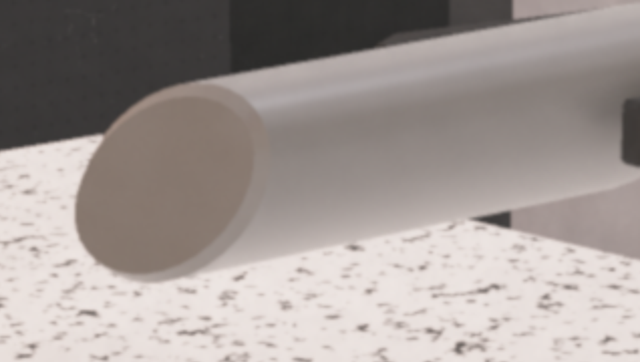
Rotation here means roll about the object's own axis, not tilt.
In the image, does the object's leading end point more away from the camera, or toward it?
Toward
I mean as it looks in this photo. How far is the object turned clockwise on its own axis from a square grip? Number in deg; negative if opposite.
-23.2
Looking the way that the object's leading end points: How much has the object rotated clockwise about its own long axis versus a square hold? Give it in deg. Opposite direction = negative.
+23.2
